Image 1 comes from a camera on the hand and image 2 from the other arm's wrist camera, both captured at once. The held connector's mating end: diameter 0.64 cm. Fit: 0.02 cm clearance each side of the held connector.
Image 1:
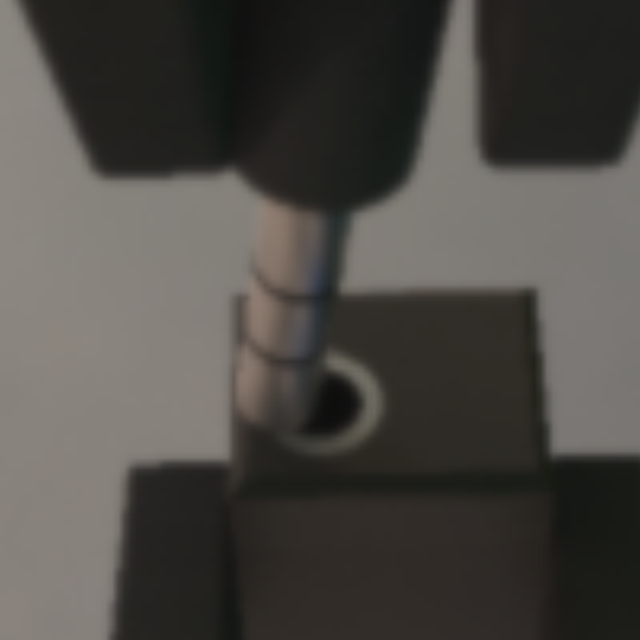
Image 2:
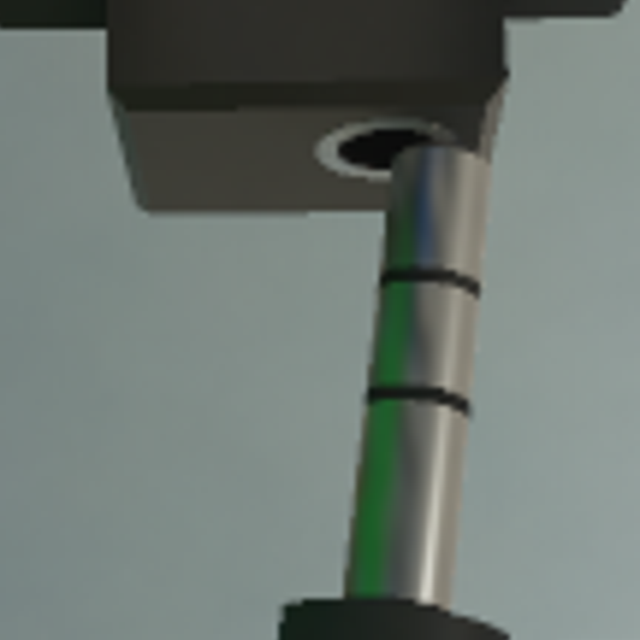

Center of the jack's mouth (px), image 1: (320, 403)
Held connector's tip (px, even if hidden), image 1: (275, 403)
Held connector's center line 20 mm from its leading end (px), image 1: (303, 236)
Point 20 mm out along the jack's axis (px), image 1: (312, 234)
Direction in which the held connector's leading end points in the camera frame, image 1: [-0.10, 0.62, 0.78]
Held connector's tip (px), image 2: (443, 153)
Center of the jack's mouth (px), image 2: (389, 149)
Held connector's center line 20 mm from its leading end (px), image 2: (411, 455)
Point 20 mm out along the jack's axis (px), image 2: (400, 453)
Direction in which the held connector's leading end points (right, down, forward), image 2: [0.13, -0.91, 0.40]
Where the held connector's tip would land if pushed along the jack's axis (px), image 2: (443, 146)
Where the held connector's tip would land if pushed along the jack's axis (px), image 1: (275, 406)

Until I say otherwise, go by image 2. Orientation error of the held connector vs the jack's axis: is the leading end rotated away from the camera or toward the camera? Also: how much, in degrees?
1 degree away

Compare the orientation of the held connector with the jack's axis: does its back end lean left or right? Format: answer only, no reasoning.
Left

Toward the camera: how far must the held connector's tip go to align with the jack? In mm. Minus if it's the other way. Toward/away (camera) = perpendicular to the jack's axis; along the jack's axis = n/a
0.0

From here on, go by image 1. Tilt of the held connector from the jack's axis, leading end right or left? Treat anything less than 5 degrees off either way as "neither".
Left

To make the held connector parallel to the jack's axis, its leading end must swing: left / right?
Right
